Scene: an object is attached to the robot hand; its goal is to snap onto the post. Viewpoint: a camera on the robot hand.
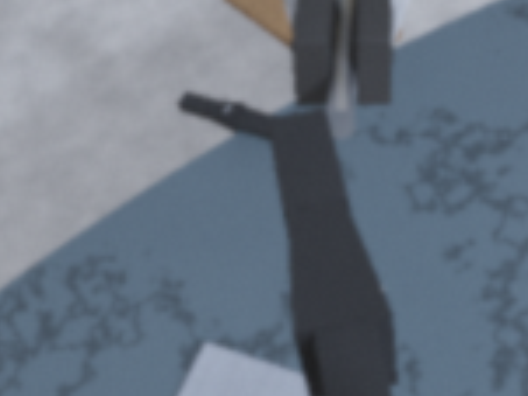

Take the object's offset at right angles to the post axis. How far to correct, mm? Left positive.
-6 mm
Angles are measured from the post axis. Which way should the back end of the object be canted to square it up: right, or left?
It should be canted left.
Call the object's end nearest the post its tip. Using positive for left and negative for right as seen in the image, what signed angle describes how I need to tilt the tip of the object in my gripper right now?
-10°
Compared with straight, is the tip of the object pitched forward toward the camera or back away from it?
The tip is pitched back away from the camera.
